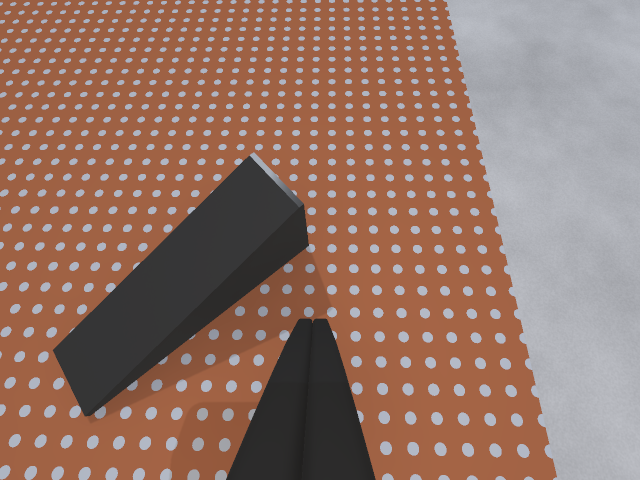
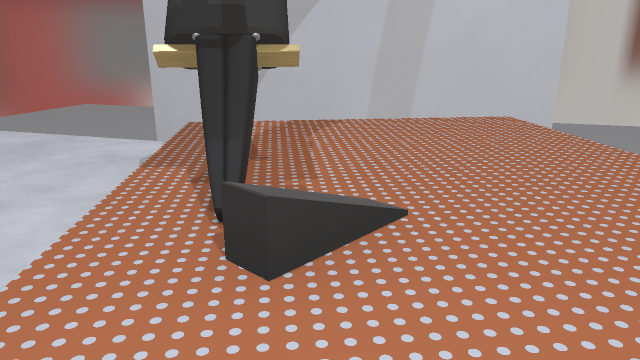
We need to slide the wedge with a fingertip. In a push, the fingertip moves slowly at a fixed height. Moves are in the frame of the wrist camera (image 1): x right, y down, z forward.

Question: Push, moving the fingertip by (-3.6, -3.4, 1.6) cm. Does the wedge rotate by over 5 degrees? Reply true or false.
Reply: true

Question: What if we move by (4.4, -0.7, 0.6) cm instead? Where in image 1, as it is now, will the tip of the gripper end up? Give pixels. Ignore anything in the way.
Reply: (431, 312)

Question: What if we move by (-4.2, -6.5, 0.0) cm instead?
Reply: (197, 157)

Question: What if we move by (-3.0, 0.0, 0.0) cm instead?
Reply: (231, 336)
